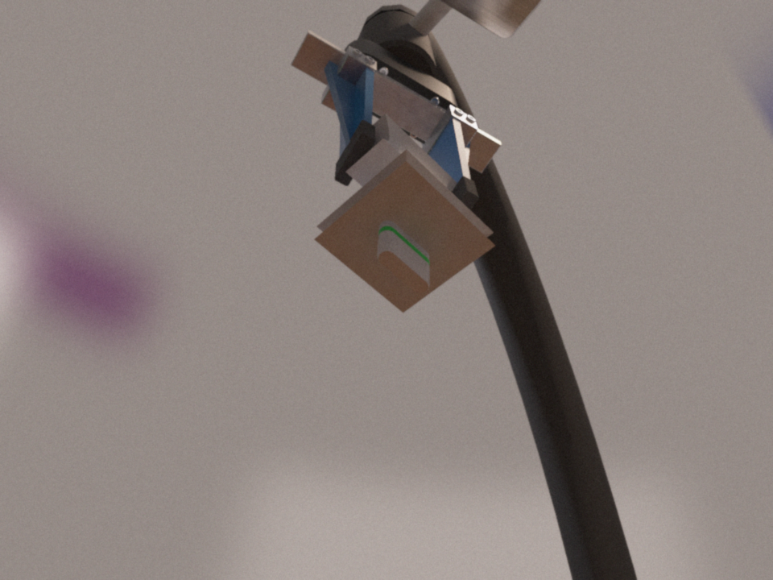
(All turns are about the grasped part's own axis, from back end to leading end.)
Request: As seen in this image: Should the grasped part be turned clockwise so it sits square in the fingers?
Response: no
